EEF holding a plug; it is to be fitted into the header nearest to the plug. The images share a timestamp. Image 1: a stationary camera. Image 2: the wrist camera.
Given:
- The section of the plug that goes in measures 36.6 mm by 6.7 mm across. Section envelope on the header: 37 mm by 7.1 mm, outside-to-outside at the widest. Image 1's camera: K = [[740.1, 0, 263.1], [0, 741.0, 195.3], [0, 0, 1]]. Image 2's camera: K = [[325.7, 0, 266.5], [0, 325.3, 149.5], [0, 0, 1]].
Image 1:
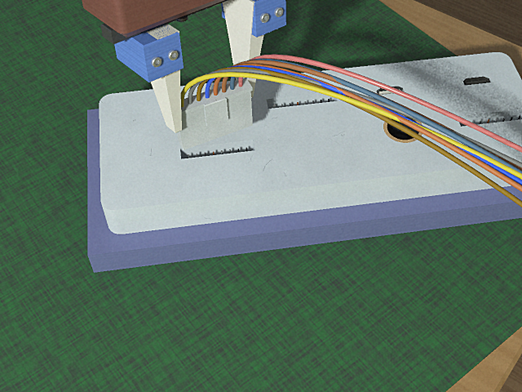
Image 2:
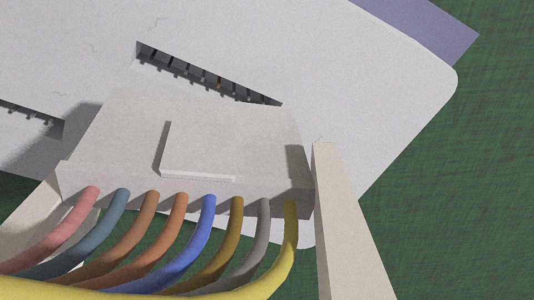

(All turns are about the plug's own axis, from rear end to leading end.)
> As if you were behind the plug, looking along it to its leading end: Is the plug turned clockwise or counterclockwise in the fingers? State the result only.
clockwise

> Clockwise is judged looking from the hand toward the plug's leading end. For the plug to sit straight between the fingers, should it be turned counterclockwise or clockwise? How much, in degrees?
counterclockwise, 13 degrees

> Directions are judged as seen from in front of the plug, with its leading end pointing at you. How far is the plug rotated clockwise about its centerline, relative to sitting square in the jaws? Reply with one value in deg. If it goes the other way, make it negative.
-13

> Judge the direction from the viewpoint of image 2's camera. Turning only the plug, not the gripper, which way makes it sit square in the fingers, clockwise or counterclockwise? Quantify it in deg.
counterclockwise, 13 degrees
